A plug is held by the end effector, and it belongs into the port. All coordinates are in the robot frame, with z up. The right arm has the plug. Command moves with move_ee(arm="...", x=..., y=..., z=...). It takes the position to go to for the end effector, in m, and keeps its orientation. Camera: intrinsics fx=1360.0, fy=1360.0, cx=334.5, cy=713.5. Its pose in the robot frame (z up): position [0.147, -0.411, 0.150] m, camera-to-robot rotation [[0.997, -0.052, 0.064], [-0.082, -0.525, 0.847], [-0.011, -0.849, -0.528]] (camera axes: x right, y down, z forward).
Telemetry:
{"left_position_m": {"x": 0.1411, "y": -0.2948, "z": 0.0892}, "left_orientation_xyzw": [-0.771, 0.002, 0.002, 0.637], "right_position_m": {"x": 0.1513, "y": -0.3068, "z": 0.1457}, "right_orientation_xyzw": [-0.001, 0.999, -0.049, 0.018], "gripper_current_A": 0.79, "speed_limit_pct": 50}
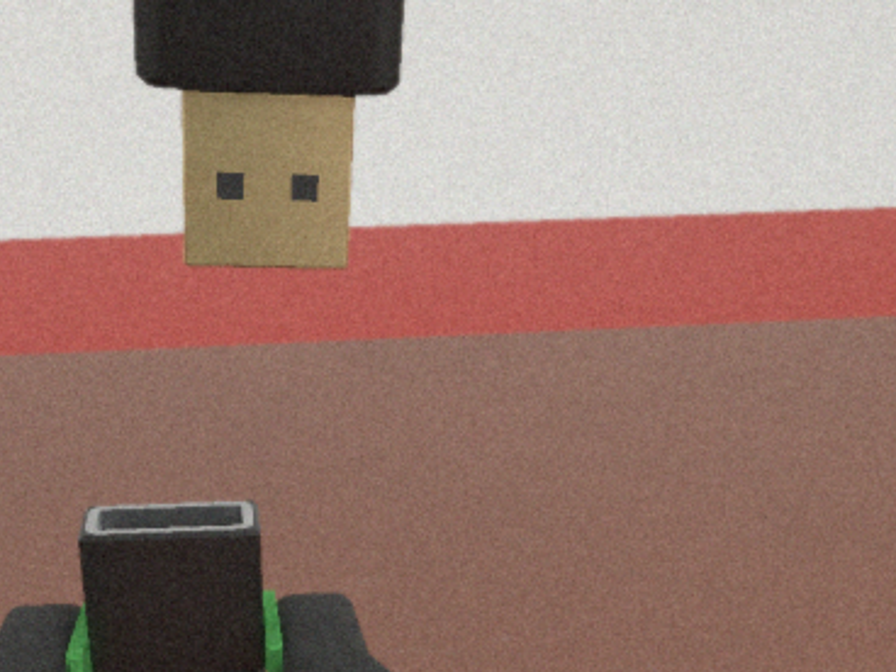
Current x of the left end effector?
0.1411 m
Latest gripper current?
0.79 A
